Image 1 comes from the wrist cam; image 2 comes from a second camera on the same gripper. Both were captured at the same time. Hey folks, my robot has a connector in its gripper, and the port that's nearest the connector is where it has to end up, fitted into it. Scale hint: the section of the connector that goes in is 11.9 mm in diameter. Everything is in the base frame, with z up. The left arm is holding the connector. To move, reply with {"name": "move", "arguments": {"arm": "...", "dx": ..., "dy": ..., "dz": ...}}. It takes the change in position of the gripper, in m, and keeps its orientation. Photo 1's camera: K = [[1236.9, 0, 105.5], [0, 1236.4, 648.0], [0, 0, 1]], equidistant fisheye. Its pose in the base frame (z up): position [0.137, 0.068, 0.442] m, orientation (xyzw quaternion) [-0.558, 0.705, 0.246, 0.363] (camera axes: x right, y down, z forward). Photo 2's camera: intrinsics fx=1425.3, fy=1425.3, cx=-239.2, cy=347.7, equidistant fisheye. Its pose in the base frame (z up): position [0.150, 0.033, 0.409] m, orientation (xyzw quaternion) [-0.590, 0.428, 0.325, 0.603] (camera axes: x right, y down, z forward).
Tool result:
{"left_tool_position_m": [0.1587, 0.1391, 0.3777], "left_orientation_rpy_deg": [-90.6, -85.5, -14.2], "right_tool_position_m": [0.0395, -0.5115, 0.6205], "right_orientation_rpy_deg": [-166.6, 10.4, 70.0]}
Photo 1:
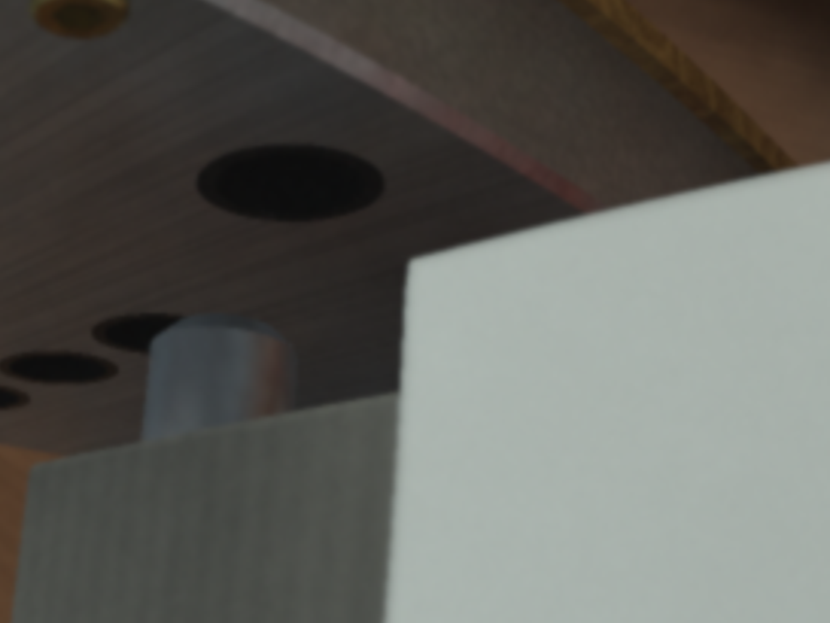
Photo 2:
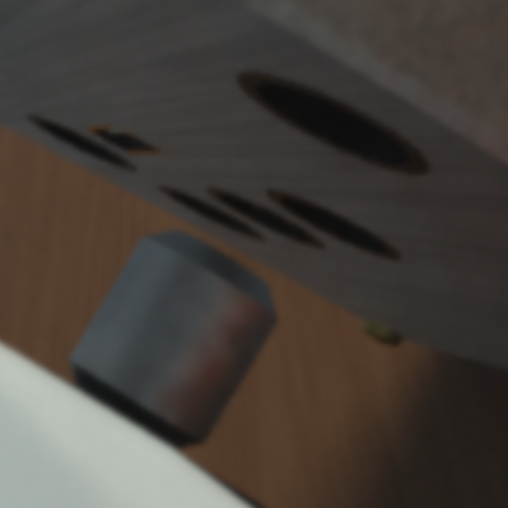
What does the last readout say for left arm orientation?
[-90.6, -85.5, -14.2]

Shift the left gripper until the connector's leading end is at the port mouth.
{"name": "move", "arguments": {"arm": "left", "dx": 0.0098, "dy": -0.0088, "dz": -0.0012}}
